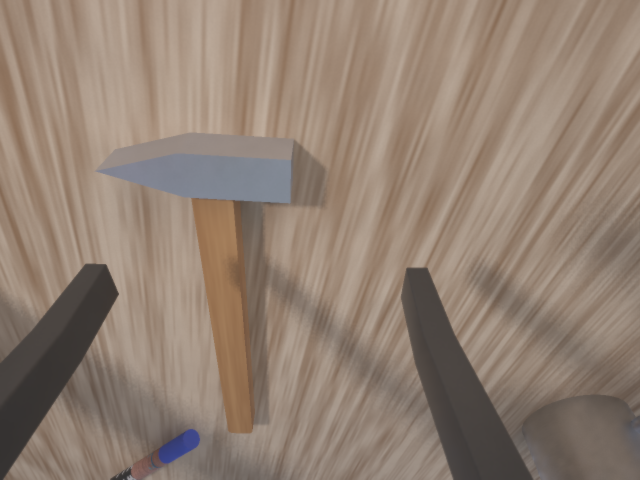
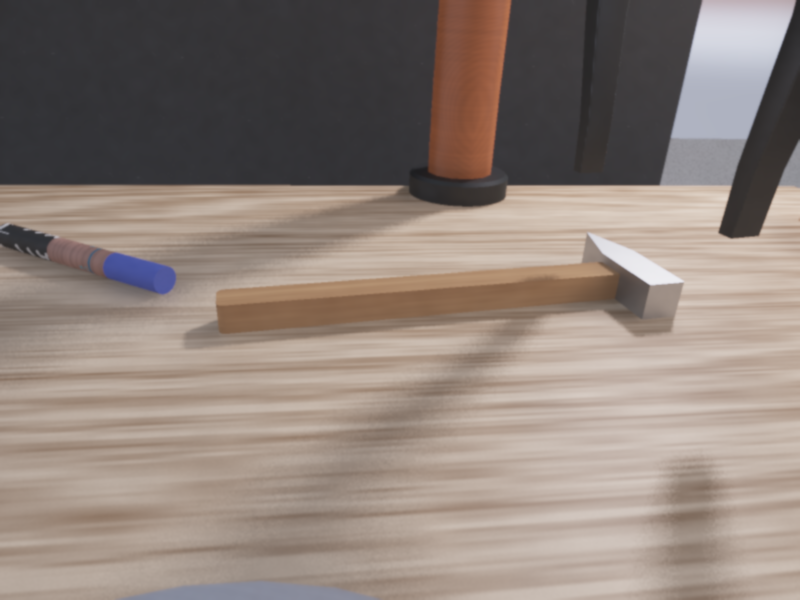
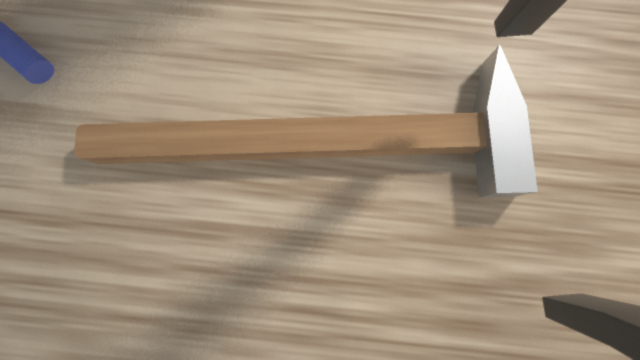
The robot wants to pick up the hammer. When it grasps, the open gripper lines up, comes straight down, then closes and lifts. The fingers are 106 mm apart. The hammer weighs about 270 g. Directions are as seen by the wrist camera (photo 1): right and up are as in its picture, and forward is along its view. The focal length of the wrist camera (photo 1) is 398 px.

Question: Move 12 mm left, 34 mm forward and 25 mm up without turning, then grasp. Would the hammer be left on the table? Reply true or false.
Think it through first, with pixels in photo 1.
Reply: Open fingertips: (124, 216) and (360, 219)
Their height above the table: 25 mm
Way in: clear.
Between the pads: nothing. They close 4 mm short of it.
Answer: true

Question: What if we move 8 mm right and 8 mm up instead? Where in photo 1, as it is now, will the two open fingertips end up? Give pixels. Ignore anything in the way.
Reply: (134, 259) and (424, 262)

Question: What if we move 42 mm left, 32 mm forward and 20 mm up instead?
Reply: (57, 227) and (295, 230)
